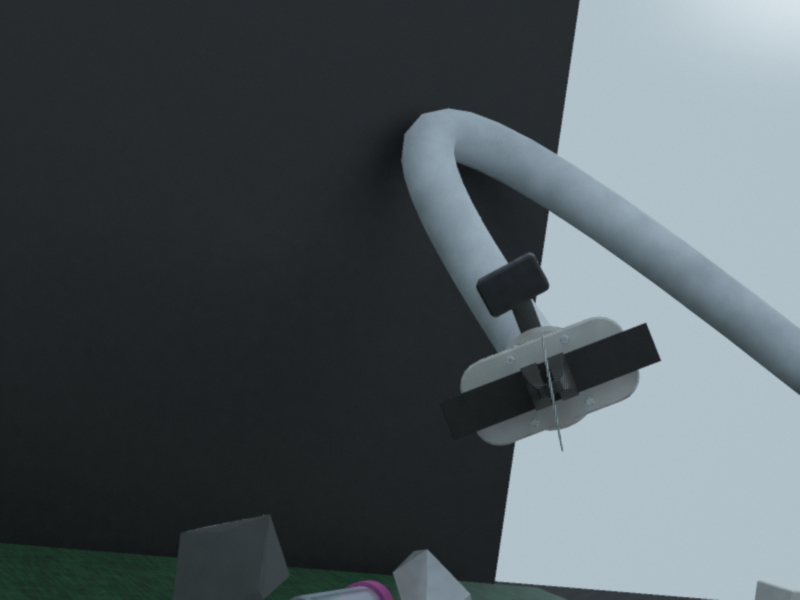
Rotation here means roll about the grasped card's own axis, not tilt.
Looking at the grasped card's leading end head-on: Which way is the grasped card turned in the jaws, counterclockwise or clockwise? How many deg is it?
11° clockwise
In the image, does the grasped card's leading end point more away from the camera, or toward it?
toward
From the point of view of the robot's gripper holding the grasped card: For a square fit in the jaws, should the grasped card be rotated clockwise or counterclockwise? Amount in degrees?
11° clockwise
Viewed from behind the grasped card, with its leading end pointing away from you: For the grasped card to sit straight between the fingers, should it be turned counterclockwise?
no
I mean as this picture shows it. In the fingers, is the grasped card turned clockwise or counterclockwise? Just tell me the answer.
clockwise
